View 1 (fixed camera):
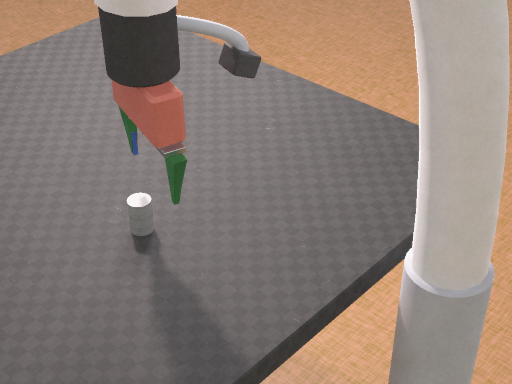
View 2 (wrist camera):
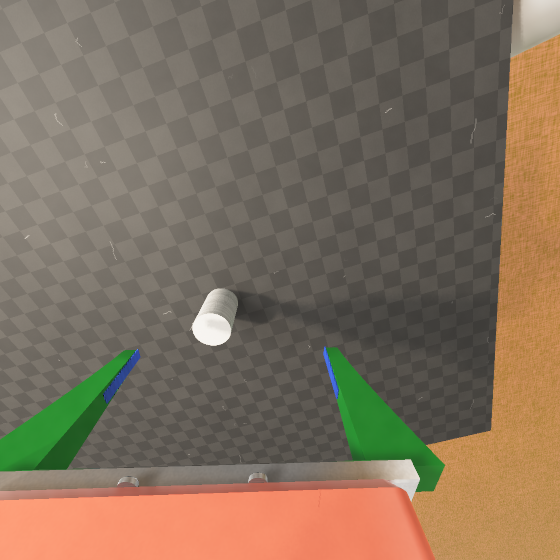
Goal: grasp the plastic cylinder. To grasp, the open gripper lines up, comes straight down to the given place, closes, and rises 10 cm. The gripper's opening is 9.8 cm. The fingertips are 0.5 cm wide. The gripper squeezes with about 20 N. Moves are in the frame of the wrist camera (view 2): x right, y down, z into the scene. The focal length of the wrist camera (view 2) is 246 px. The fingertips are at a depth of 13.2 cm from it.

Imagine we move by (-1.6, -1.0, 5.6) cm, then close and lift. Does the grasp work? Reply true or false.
true
